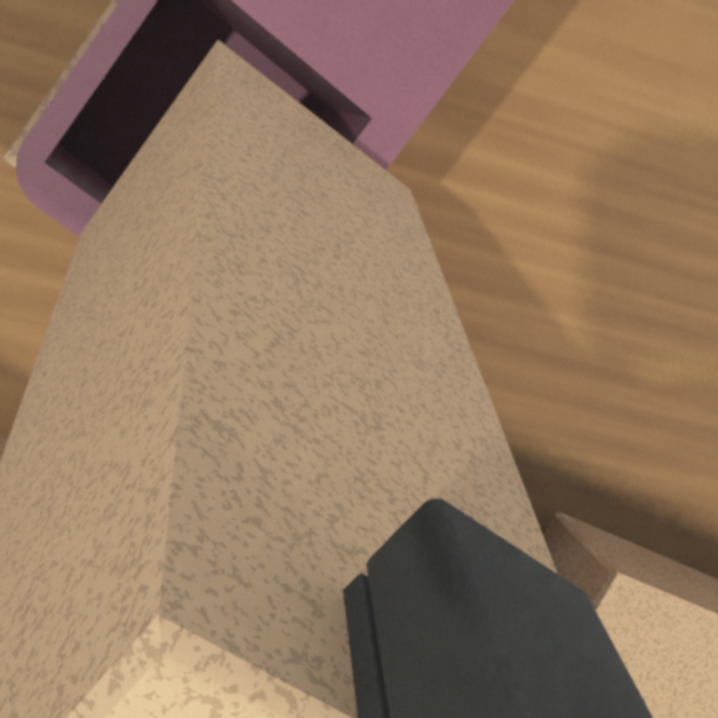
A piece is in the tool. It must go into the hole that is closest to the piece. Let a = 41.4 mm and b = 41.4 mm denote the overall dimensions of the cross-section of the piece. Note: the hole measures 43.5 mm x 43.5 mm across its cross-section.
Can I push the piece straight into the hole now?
No. Tilt the piece's tail end 6.4° right and 12.5° up in the image, pivoting on its tip. Shift the piece 4.5 mm left and 10.9 mm up in the image. Then guide it straight in.

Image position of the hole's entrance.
(211, 139)

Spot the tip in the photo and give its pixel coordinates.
(245, 208)

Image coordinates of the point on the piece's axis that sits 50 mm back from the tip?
(245, 333)

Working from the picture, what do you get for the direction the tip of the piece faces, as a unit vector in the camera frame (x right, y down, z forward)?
[-0.07, -0.52, 0.85]

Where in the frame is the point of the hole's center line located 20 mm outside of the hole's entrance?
(220, 148)

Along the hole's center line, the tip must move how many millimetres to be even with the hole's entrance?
Hard to tell from nearly end-on: roughly 1 to 23 mm. A side view would help.

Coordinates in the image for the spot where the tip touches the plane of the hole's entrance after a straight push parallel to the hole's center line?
(237, 199)

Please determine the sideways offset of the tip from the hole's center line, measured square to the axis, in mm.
11.8 mm
